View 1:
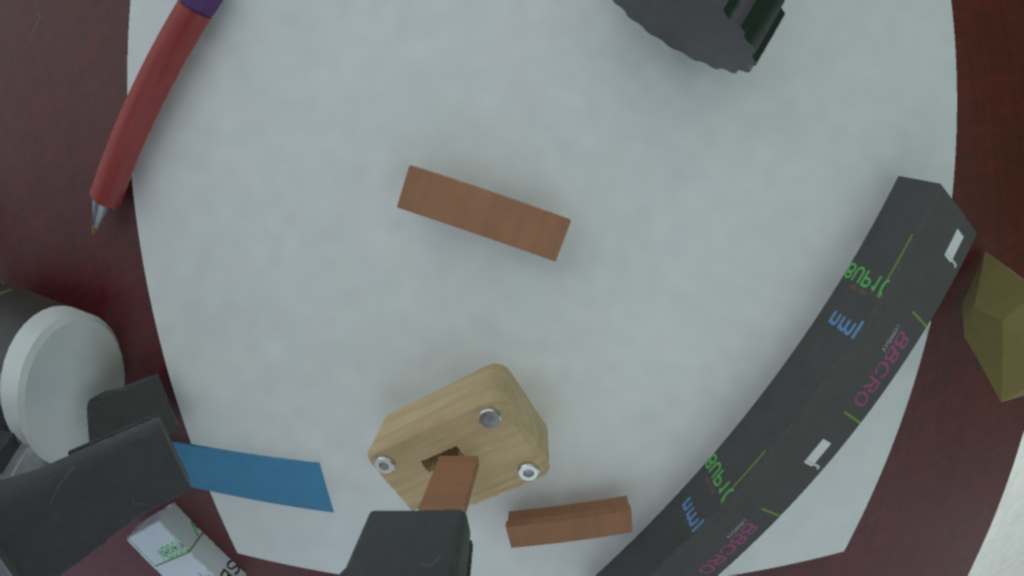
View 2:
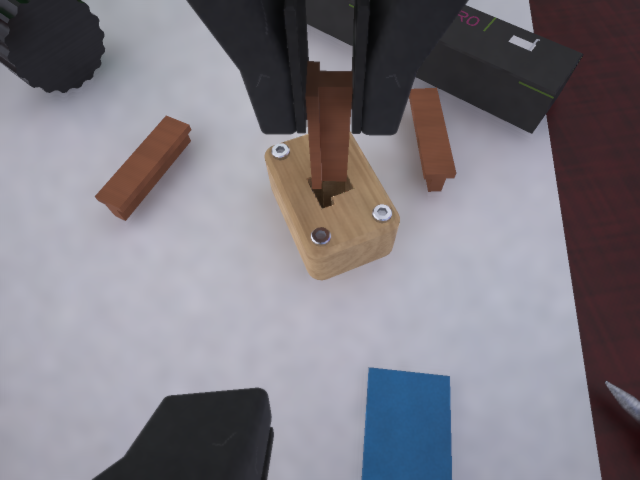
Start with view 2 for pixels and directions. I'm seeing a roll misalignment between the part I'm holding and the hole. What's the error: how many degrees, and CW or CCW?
24° CW

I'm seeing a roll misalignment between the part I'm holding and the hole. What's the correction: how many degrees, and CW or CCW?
24° CCW

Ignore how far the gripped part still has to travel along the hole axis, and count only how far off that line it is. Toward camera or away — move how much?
3.5 mm toward the camera.

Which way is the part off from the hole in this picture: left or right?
left

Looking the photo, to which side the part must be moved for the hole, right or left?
Right

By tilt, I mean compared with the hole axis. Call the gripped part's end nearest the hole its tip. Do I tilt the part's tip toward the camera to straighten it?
Yes.

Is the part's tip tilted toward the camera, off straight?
No.

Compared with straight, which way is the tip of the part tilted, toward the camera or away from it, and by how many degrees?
Away from the camera, 4°
